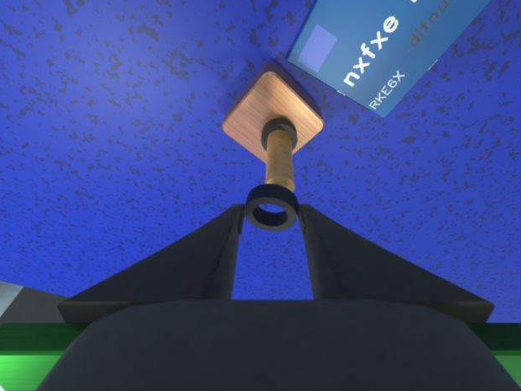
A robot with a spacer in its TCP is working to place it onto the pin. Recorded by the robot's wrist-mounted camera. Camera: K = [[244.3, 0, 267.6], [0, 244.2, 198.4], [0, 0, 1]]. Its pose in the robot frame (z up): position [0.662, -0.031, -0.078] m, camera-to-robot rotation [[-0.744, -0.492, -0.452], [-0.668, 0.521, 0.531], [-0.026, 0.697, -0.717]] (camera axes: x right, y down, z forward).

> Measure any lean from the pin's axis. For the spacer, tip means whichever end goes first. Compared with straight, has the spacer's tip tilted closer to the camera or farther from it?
Closer to the camera.
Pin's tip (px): (279, 189)

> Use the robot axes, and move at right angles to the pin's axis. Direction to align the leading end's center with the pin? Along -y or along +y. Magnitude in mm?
0.3 mm +y
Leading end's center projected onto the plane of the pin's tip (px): (272, 184)
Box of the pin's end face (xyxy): [268, 181, 291, 198]
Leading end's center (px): (272, 201)
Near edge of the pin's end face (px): (279, 180)

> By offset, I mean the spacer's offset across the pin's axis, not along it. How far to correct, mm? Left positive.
-3.4 mm

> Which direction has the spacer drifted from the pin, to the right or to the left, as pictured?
It has drifted to the left.

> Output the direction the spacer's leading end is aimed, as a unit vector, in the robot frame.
[-0.05, -0.12, -0.99]

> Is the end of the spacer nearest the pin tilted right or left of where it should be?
right
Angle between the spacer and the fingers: 23 degrees

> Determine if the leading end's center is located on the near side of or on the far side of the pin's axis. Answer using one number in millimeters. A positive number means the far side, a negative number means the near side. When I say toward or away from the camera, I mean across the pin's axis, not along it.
-3.7

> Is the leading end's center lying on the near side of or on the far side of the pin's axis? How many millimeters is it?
3.7 mm to the near side
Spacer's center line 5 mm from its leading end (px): (271, 210)

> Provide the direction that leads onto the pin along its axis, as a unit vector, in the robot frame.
[0.00, 0.00, -1.00]
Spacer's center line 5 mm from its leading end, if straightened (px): (272, 209)
